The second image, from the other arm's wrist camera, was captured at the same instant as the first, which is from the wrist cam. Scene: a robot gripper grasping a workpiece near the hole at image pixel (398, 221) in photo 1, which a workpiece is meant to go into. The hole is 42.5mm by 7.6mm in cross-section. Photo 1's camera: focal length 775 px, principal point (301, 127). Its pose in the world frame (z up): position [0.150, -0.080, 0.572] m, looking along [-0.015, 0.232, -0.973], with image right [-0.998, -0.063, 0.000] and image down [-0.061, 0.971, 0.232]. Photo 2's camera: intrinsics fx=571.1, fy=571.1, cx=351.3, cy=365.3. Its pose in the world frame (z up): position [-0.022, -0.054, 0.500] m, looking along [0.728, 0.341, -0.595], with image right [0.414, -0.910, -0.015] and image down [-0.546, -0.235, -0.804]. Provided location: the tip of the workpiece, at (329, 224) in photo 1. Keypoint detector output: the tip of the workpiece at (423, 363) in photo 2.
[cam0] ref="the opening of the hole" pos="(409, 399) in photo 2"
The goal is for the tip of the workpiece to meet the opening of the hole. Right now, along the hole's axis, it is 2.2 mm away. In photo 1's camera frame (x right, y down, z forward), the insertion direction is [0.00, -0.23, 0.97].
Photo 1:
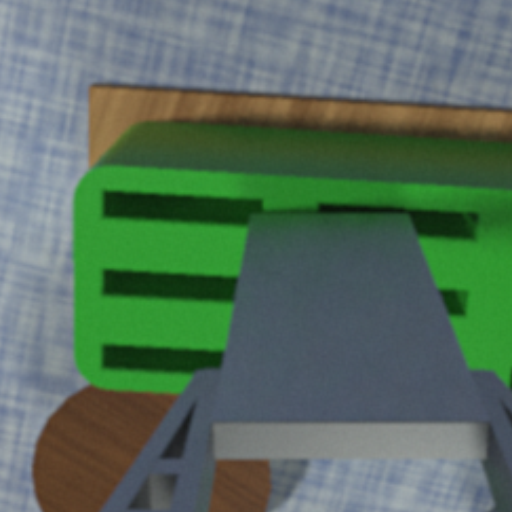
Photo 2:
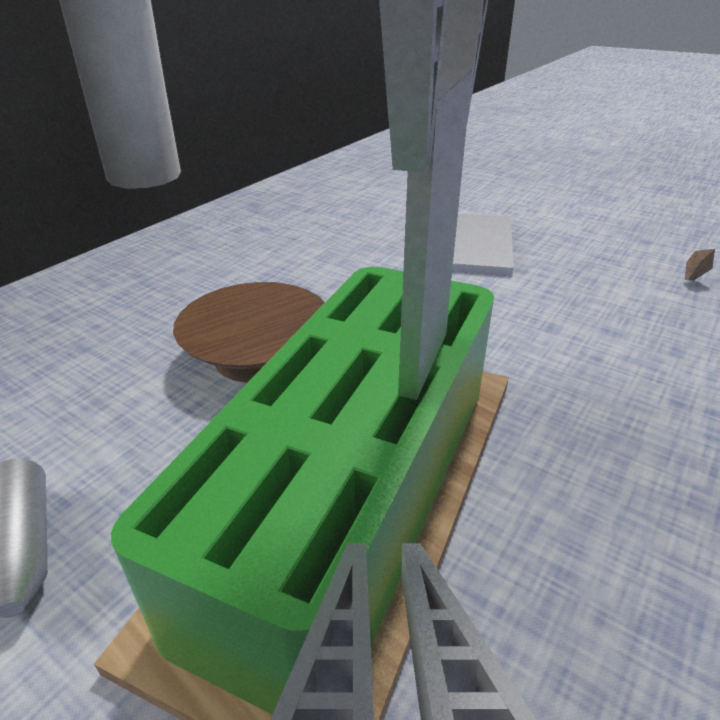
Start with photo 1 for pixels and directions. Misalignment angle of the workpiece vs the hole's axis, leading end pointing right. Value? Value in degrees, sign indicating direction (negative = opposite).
0

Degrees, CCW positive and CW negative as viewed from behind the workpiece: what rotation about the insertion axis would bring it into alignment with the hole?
-4°

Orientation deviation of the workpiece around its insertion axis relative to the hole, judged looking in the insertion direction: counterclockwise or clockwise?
counterclockwise

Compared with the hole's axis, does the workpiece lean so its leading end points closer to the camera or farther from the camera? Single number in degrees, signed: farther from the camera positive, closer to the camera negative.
0
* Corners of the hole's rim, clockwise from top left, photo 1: (319, 203), (479, 213), (475, 240), (317, 230)
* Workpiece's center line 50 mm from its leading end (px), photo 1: (338, 313)
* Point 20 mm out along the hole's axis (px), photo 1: (408, 251)
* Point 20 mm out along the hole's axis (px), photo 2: (411, 350)
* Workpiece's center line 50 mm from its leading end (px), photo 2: (433, 230)
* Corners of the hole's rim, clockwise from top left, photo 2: (419, 362), (439, 366), (397, 443), (374, 436)
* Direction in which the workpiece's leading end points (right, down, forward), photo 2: [0.02, 0.80, 0.59]
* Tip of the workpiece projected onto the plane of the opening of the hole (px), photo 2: (423, 368)
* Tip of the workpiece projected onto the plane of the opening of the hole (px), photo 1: (328, 221)
